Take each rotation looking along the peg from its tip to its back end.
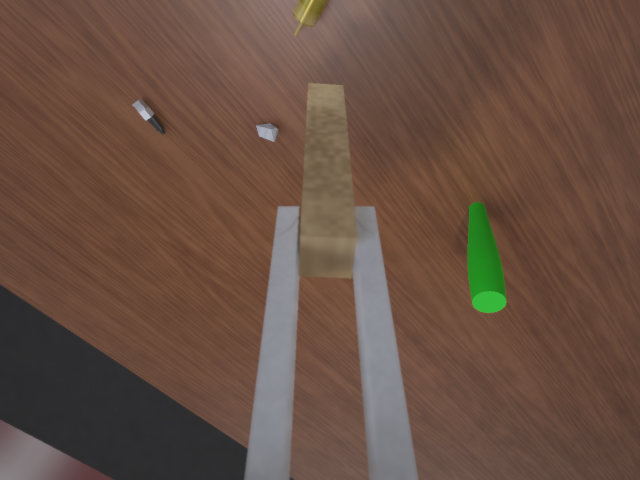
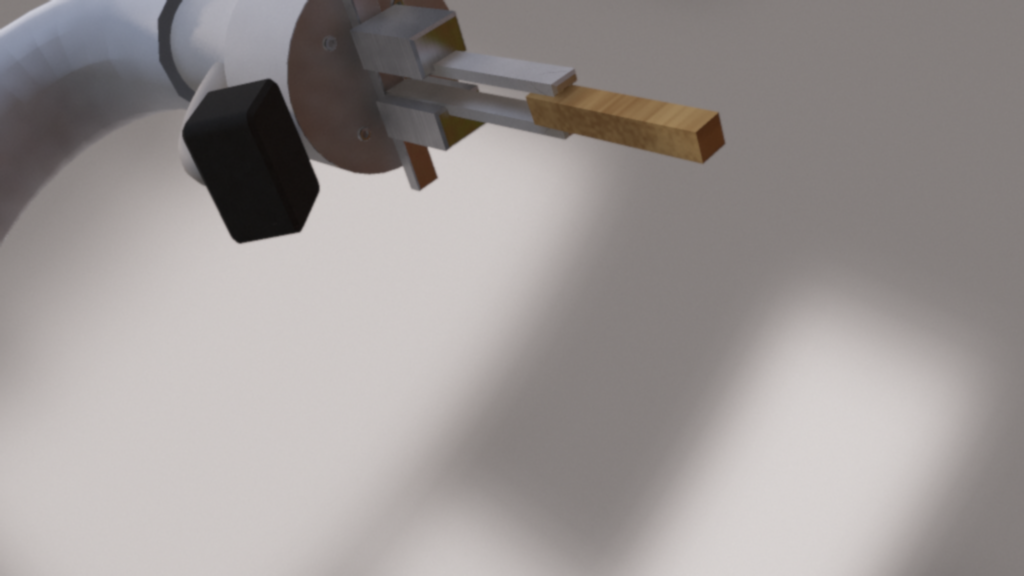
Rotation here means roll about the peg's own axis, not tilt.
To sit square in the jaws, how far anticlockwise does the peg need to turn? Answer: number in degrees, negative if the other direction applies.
-4
